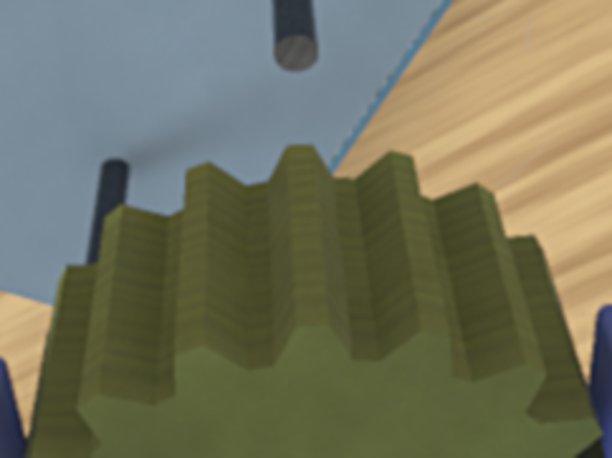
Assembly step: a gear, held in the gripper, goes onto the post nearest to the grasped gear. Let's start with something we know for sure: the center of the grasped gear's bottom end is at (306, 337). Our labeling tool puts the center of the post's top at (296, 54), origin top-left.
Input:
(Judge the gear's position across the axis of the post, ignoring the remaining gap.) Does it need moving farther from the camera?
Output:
No.
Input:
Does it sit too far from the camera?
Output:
Yes.
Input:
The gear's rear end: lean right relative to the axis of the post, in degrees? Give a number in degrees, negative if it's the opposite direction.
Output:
0.0
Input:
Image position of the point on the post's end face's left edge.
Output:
(273, 55)
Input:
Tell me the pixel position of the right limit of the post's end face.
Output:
(319, 52)
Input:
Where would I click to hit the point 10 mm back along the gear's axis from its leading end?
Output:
(312, 438)
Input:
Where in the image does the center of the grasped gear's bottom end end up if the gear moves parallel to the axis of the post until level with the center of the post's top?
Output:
(289, 84)
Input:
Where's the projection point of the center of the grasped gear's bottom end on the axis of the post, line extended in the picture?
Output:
(315, 303)
